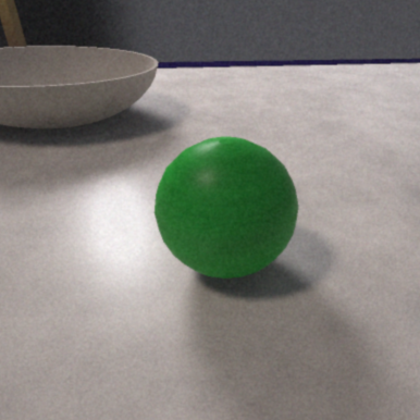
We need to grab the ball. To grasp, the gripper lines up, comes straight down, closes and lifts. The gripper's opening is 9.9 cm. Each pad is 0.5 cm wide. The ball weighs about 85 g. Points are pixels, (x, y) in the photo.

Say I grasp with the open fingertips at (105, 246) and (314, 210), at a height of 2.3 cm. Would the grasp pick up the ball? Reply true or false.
true
